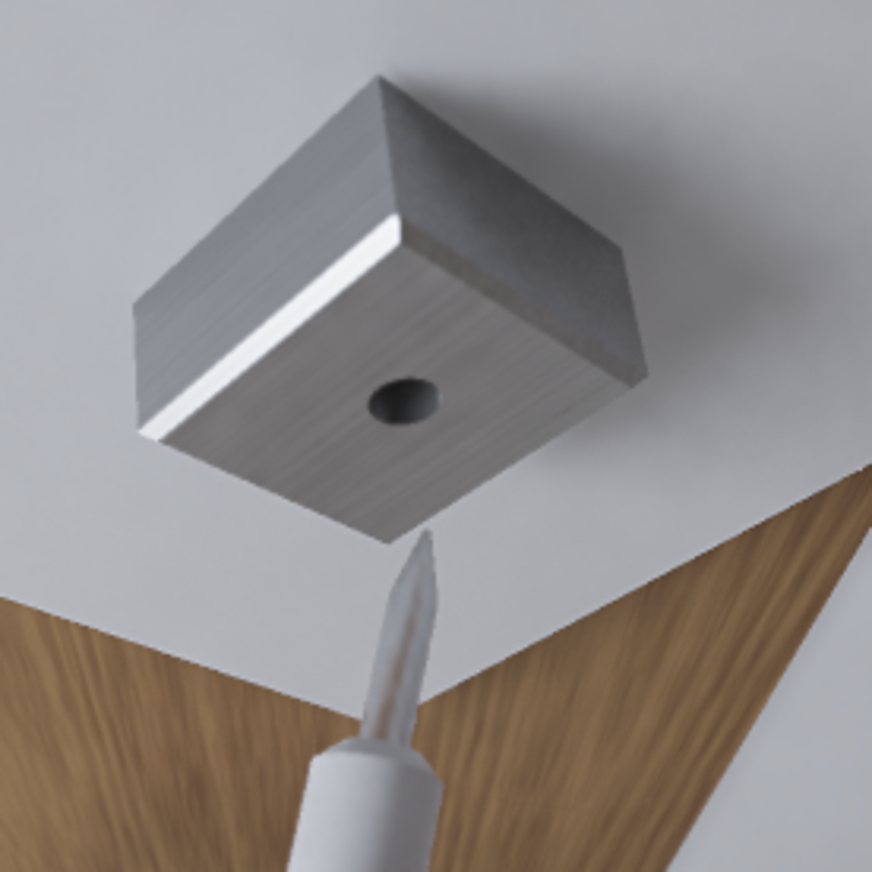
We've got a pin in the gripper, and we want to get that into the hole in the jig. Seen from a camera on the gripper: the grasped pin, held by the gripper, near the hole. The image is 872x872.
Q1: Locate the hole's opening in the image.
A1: [404, 402]

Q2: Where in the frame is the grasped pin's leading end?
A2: [427, 530]

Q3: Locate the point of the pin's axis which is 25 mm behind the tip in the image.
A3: [369, 813]

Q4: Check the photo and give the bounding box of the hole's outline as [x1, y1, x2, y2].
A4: [368, 378, 441, 425]

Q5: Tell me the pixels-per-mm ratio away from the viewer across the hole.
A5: 7.2

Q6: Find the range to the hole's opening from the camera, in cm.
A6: 13.6 cm

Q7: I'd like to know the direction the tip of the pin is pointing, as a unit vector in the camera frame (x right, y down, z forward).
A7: [0.21, -0.94, 0.26]

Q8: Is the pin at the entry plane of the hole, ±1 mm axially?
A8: No

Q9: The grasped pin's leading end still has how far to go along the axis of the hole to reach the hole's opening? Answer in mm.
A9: 12.8 mm

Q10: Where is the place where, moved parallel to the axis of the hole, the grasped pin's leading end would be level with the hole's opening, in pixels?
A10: [411, 407]

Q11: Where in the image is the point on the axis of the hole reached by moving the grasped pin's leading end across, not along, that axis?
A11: [420, 526]

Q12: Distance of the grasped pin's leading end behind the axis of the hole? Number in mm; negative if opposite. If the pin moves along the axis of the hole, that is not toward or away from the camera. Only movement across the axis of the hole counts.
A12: 0.8

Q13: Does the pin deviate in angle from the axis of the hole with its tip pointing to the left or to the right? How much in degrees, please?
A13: Right, 17 degrees

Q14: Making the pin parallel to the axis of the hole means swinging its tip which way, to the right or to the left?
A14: Left

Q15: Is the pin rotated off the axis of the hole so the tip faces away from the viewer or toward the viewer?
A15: Toward

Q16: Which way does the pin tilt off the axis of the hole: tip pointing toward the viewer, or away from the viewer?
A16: Toward
